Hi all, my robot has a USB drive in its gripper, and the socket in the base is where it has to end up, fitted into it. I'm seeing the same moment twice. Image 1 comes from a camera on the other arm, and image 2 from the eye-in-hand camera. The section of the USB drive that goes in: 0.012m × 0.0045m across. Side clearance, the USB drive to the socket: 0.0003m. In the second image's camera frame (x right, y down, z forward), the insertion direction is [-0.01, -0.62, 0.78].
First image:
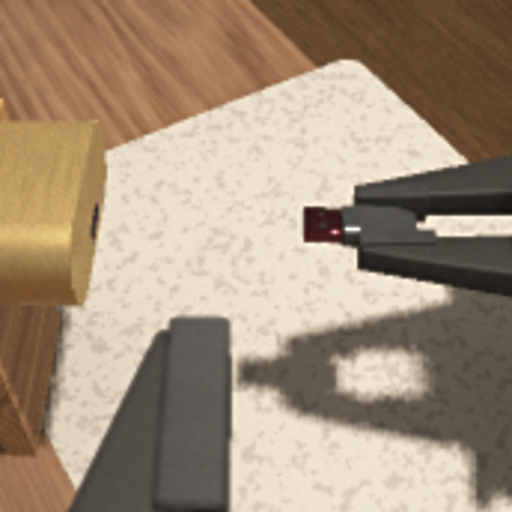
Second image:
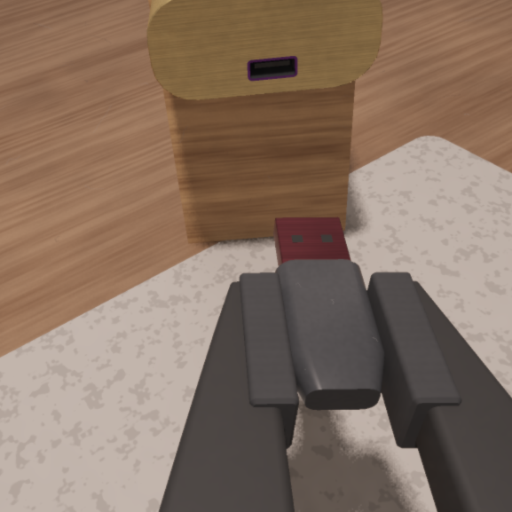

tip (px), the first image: (303, 224)
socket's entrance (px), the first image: (94, 221)
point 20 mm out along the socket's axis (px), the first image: (157, 222)
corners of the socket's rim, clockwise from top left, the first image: (96, 201), (98, 212), (92, 242), (90, 231)
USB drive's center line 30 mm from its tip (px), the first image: (398, 228)
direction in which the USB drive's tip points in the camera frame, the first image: [-1.00, -0.04, -0.03]
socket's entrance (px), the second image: (272, 68)
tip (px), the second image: (305, 225)
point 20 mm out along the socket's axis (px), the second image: (280, 105)
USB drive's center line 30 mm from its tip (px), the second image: (335, 366)
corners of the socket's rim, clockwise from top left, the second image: (249, 62), (295, 58), (295, 74), (250, 78)
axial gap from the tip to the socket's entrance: 65.5 mm
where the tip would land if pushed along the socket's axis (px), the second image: (270, 66)
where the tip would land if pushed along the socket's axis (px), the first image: (94, 221)
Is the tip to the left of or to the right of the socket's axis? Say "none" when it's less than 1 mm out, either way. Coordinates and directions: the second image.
none
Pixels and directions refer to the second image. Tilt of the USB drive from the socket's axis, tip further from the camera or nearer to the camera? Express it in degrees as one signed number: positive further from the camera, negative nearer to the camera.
-3
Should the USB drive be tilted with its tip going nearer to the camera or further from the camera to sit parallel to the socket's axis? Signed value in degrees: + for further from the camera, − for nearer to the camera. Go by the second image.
3
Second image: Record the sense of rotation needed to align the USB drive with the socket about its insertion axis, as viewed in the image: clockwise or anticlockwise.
anticlockwise
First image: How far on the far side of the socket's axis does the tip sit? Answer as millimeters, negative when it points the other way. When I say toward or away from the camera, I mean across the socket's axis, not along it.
-0.9
